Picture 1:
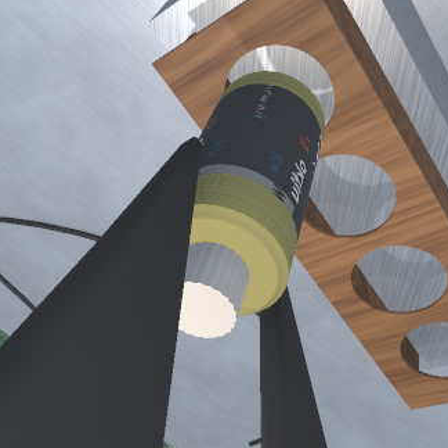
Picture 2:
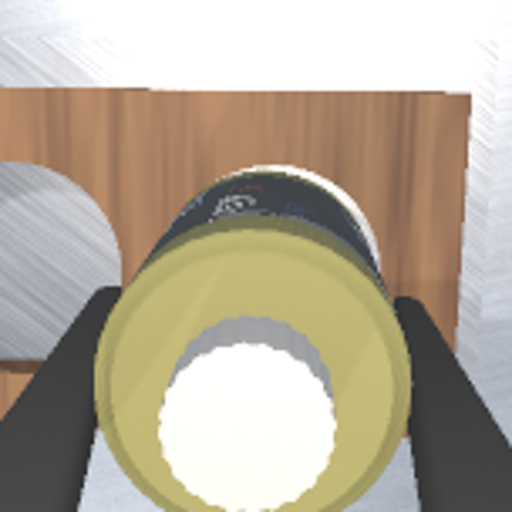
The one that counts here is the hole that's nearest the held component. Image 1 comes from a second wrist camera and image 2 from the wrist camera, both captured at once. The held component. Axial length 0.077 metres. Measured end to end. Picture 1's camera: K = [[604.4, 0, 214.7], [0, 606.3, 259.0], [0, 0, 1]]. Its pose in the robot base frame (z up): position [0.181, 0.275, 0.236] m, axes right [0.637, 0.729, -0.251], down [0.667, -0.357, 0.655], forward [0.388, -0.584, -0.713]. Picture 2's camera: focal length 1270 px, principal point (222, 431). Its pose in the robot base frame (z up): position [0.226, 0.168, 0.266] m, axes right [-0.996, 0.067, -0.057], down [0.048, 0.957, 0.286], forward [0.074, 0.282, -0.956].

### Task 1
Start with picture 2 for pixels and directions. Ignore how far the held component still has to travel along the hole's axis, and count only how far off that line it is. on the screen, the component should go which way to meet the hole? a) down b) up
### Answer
a

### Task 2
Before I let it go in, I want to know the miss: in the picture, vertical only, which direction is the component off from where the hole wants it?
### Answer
Up
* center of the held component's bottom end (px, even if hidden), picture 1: (270, 120)
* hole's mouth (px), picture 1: (278, 99)
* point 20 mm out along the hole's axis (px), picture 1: (265, 134)
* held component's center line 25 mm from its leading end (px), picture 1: (252, 167)
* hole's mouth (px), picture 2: (272, 275)
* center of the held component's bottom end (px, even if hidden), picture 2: (264, 278)
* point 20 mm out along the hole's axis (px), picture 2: (269, 299)
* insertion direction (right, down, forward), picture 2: [0.06, -0.29, 0.96]
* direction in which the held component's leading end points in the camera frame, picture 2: [0.05, -0.29, 0.96]
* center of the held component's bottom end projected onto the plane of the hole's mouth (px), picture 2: (266, 267)
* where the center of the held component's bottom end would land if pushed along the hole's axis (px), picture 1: (276, 104)

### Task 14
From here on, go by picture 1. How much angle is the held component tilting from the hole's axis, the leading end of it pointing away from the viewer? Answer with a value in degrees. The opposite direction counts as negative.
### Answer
+0.3
